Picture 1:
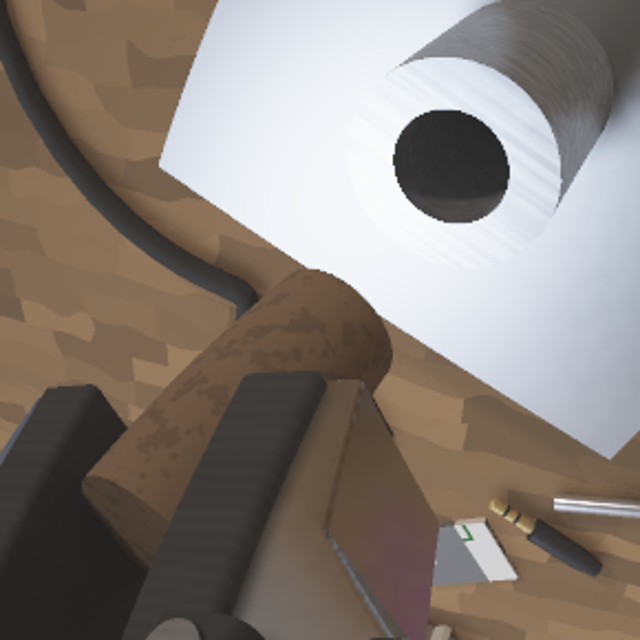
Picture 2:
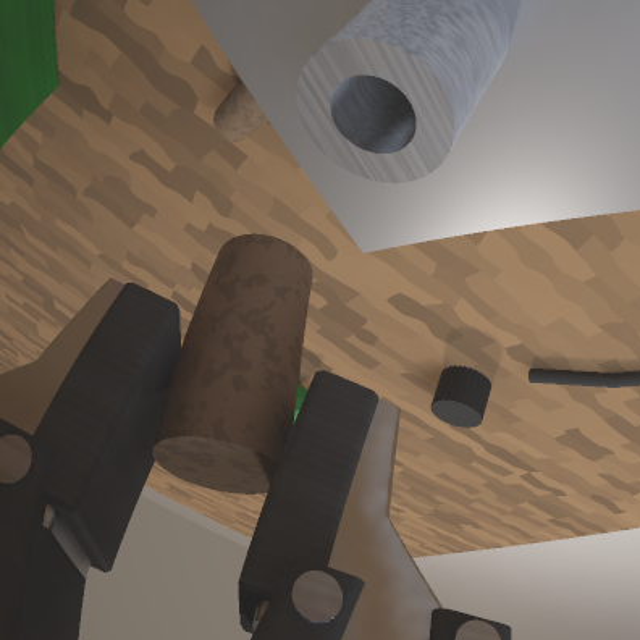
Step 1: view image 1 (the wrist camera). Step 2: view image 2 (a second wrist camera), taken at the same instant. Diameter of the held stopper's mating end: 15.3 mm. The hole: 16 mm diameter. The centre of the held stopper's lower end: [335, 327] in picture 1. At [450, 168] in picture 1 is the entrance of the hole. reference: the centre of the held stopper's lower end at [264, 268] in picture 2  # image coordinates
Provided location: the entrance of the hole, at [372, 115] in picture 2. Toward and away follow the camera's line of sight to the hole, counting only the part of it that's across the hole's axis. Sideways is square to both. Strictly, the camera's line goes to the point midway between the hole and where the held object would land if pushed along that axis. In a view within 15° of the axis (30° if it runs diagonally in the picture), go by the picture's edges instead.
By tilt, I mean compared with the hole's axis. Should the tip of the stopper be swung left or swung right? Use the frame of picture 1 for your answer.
It should be swung left.

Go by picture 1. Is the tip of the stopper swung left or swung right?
It's swung right.

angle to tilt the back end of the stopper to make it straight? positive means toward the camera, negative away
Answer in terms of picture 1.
+12°

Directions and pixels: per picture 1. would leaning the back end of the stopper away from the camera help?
no
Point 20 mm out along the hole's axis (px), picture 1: [385, 245]
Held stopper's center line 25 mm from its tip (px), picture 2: [223, 449]
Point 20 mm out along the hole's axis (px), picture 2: [316, 196]
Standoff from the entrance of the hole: 34.7 mm
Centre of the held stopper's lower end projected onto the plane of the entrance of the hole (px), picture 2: [368, 111]
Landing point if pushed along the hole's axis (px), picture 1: [457, 171]

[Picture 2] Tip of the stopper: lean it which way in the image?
Right

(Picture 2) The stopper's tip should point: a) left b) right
b
